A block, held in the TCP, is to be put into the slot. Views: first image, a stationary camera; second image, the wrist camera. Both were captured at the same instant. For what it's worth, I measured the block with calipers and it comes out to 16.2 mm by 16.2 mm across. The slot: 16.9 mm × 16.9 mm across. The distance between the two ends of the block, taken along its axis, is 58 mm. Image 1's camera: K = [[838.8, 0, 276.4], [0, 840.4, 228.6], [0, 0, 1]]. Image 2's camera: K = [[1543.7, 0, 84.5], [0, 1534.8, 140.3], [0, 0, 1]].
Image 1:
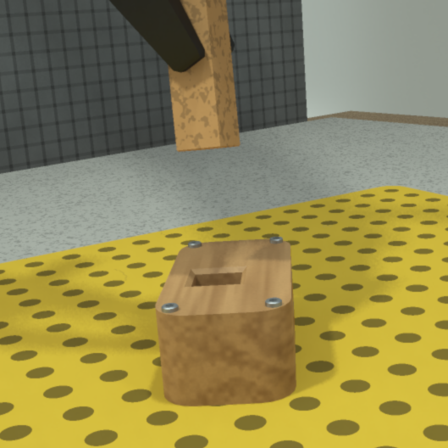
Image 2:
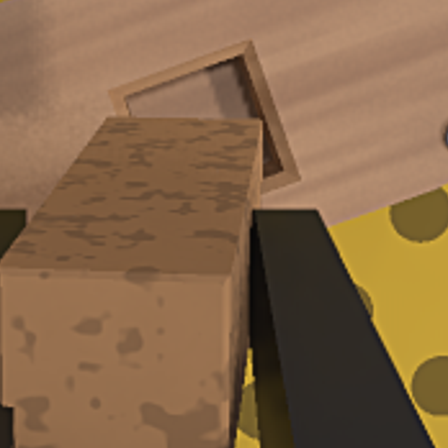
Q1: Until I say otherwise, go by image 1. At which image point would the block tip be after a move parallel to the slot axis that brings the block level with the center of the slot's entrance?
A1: (218, 271)
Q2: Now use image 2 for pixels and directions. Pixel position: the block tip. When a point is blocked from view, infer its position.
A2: (184, 192)
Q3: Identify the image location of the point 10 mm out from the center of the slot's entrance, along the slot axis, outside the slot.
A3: (209, 143)
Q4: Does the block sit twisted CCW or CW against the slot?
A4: It sits twisted 20° CW.
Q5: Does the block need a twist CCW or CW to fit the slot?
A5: It needs a 20° twist CCW.
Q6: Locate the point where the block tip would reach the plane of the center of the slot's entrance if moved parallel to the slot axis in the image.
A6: (168, 145)
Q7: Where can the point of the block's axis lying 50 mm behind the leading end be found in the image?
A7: (125, 348)
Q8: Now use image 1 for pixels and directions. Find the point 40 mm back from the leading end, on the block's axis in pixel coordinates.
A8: (197, 29)
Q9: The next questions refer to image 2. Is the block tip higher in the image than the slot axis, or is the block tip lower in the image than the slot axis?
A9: lower
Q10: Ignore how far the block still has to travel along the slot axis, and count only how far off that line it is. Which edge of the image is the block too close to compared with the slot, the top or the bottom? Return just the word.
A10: bottom
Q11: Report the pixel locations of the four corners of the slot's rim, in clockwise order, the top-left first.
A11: (123, 97), (243, 54), (285, 172), (166, 215)
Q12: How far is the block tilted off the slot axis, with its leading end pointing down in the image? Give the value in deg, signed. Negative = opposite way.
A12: -5
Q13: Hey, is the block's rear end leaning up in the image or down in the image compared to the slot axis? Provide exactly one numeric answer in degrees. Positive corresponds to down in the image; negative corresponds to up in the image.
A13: 5
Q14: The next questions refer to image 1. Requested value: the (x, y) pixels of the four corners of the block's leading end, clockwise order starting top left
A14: (178, 151), (219, 147), (238, 146), (199, 150)
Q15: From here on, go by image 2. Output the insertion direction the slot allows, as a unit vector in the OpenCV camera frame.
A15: [0.01, -0.11, 0.99]
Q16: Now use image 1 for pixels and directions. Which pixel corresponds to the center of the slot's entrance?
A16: (216, 276)
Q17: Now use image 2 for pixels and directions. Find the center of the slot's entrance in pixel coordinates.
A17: (204, 135)
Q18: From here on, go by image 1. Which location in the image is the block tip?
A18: (209, 148)
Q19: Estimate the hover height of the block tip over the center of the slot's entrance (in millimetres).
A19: 43.8 mm
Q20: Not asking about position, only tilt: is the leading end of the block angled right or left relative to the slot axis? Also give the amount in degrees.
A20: right, 1 deg
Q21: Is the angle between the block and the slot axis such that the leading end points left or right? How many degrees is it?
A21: right, 1 deg
